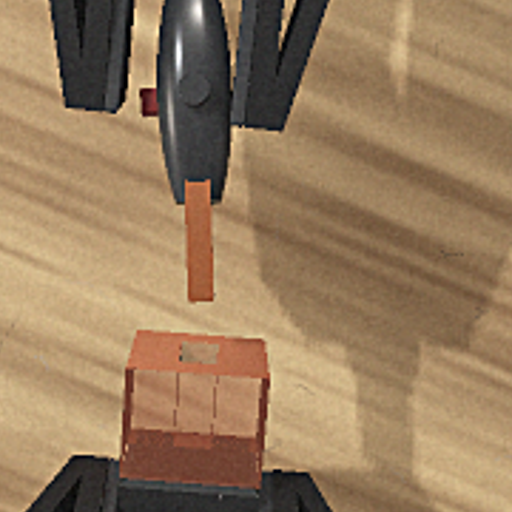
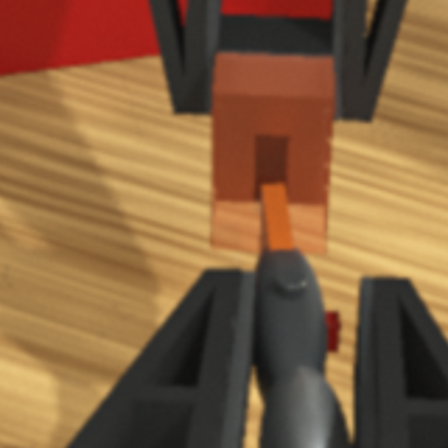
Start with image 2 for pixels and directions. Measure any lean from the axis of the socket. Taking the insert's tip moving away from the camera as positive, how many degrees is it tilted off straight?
-8.8°
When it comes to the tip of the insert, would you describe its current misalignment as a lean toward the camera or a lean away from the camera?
Toward
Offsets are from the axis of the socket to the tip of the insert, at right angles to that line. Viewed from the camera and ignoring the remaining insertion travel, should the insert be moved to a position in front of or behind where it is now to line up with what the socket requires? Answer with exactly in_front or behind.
in_front
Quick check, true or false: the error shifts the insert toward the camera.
False
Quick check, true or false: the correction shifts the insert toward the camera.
True
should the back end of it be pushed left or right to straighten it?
left
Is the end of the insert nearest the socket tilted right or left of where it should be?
left
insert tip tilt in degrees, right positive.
-6.2
